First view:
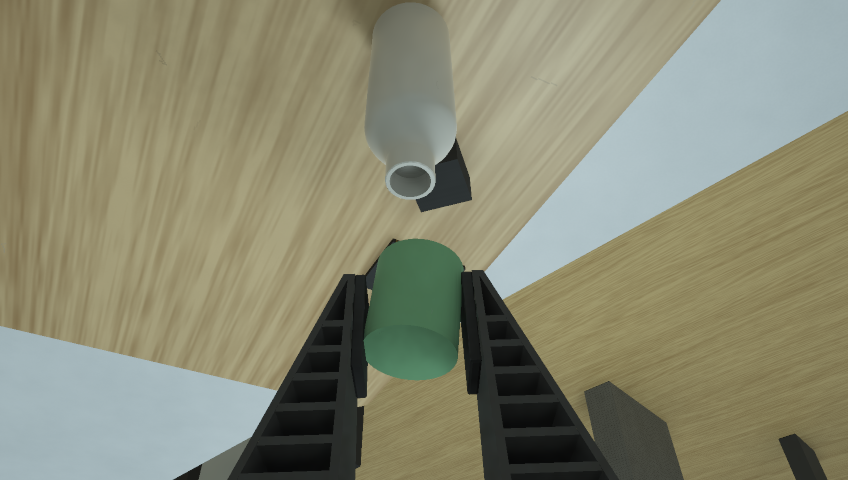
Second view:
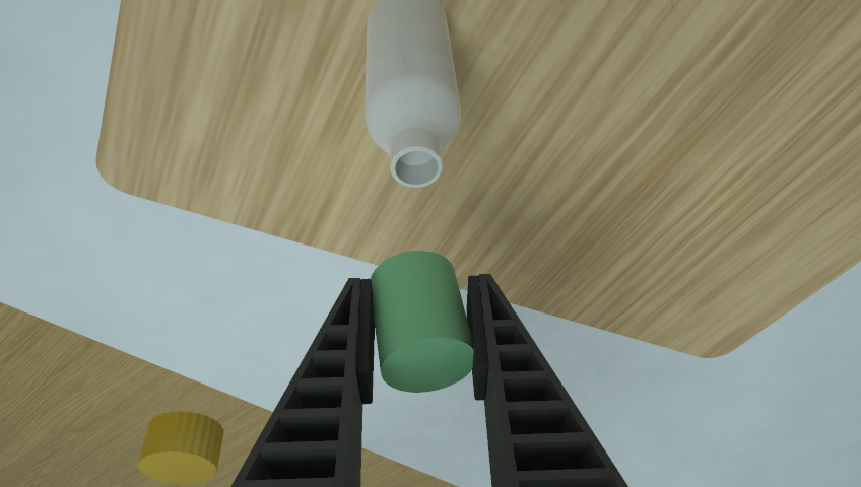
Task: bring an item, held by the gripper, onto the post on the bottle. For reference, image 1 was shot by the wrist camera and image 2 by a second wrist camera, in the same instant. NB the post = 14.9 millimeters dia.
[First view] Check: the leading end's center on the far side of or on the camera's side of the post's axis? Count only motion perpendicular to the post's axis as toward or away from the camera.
camera's side
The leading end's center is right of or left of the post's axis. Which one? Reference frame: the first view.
right
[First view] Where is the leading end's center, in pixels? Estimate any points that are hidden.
(420, 268)
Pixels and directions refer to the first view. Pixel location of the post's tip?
(410, 181)
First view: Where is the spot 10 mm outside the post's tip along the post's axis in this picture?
(410, 204)
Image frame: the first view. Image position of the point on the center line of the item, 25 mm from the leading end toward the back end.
(409, 352)
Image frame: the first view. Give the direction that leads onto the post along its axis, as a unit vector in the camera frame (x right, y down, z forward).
[-0.01, -0.72, 0.69]
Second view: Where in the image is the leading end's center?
(412, 279)
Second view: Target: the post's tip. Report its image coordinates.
(416, 168)
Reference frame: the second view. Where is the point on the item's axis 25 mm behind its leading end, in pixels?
(428, 364)
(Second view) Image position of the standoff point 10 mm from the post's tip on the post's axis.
(418, 191)
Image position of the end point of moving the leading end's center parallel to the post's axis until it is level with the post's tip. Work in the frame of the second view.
(407, 180)
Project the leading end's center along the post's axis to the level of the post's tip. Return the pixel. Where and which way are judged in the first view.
(419, 170)
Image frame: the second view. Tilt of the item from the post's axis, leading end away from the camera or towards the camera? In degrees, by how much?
0°
